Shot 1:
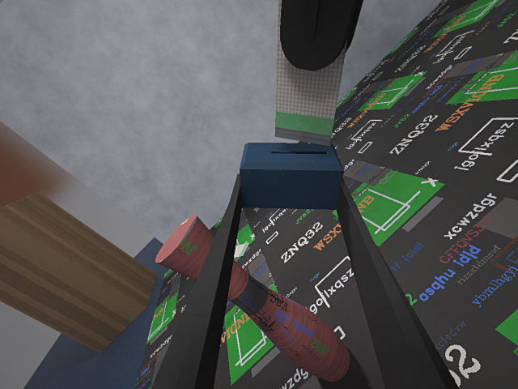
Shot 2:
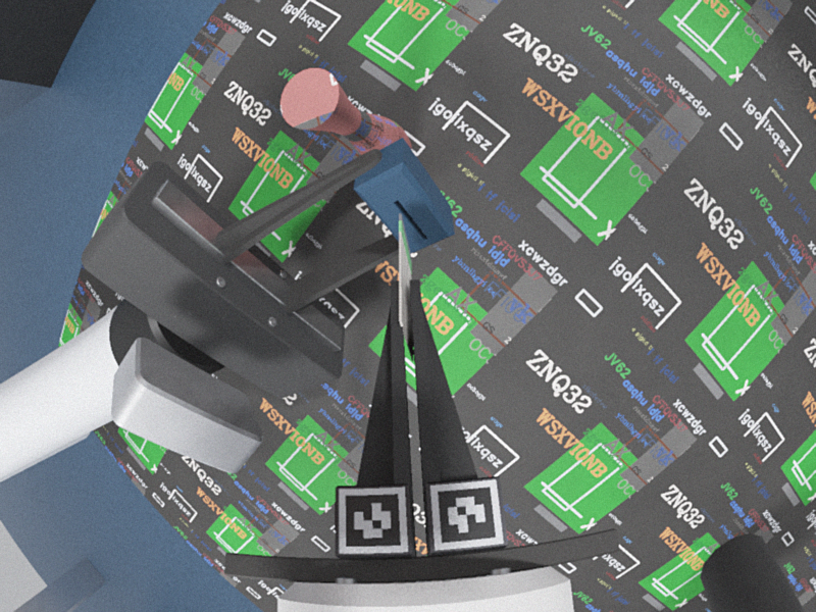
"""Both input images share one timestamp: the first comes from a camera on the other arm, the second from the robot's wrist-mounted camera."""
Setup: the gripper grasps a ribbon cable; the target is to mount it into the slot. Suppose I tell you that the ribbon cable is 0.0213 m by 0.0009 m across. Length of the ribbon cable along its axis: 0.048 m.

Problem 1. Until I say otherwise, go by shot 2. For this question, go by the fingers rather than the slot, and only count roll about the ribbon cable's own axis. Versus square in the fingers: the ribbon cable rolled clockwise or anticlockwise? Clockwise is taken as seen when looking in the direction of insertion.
Anticlockwise

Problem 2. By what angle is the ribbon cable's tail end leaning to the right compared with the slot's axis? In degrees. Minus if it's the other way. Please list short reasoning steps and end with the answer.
Leading end at (405, 235)
30 mm back along its center line: (406, 296)
If it were straight, that would be at (406, 296)
The difference has a component of 0.0 px to the right
At about 3.1 px/mm, that's 0.0 / 3.1 = 0.0 mm
Its tail end leans asin(0.0 / 30) = 0° that way
Answer: 0

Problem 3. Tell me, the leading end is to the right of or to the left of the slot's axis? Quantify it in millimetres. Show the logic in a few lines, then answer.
Leading end at (405, 235), slot at (411, 221)
Gap along the axis ≈ 6.4 mm
Pushed straight in, it lands at (405, 225)
Its miss has a component of 6.6 px to the left
Scale that way ≈ 2.63 px/mm
Offset = 6.6 / 2.63 = 2.5 mm
Answer: 2.5 mm left

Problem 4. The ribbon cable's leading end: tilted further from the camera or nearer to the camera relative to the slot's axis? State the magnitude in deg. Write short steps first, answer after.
If it were straight, the ribbon cable would be seen about 41° from end-on
It's seen about 41° from end-on
Its tail end leans 41 - 41 = 0°
Answer: 0°

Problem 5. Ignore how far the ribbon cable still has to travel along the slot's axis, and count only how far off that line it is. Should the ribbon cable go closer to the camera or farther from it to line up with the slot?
Closer

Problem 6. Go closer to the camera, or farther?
Closer.

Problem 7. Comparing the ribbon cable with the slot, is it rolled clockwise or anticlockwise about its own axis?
Clockwise

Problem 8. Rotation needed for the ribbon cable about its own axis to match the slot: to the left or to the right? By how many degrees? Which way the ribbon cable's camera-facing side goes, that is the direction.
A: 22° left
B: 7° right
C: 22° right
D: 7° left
A

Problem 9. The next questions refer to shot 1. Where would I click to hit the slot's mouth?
(299, 152)

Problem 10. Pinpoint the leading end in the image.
(301, 140)

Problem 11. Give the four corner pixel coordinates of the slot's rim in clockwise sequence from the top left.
(271, 151), (327, 151), (327, 153), (271, 153)

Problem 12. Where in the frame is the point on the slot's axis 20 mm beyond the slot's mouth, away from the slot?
(303, 101)

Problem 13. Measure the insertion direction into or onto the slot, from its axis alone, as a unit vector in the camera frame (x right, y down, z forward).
[0.01, 0.80, 0.60]

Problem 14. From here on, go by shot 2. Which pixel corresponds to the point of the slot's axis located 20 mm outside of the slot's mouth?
(412, 257)

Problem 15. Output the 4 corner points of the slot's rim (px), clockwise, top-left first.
(393, 202), (397, 200), (428, 239), (424, 241)

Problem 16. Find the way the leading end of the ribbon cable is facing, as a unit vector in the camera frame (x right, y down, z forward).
[-0.02, -0.78, 0.63]

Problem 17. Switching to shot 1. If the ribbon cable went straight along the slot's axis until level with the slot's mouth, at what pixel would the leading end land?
(300, 155)

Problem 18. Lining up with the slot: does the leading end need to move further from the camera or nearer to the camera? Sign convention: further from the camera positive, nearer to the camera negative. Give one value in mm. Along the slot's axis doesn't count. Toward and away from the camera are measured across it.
+2.9

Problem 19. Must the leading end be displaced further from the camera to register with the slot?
Yes
